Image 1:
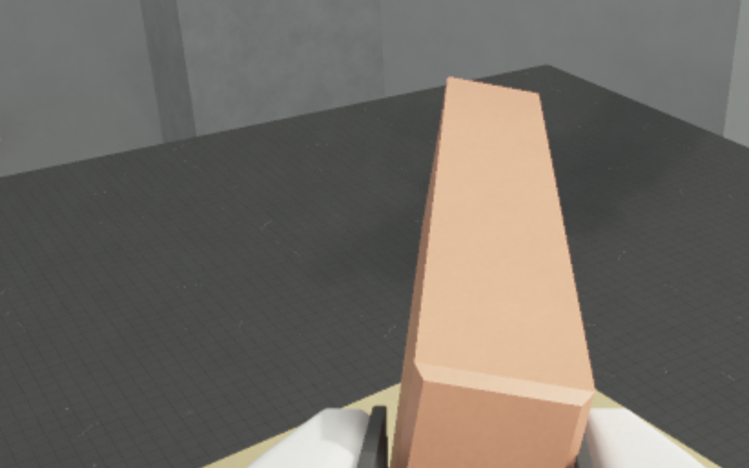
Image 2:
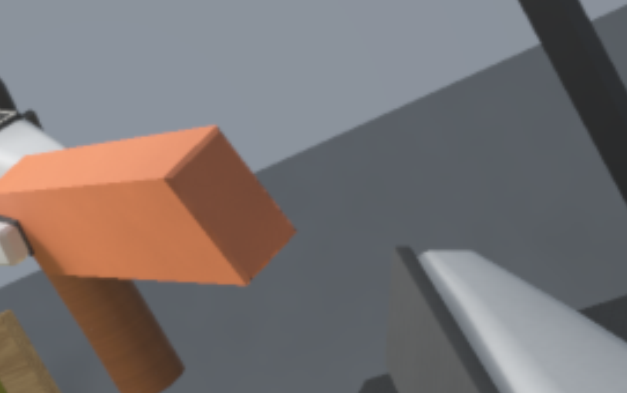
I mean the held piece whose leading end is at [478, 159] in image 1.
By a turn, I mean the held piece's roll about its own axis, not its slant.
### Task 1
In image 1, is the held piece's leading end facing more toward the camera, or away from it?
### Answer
away

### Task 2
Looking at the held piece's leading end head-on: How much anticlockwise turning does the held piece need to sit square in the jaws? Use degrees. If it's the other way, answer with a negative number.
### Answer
-11

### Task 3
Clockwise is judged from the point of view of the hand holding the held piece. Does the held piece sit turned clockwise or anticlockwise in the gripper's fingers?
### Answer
clockwise

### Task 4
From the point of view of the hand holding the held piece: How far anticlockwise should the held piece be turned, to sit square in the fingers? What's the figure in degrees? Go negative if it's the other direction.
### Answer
11

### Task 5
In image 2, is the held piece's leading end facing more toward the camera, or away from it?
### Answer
toward
